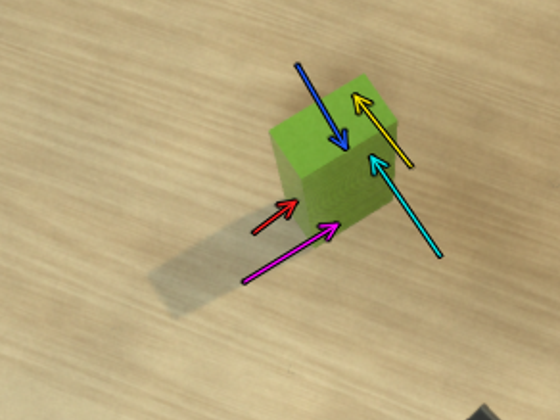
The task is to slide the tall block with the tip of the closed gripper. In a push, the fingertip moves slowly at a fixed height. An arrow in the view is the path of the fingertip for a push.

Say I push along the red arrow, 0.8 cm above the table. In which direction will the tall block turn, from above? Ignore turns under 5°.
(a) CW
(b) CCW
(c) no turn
a
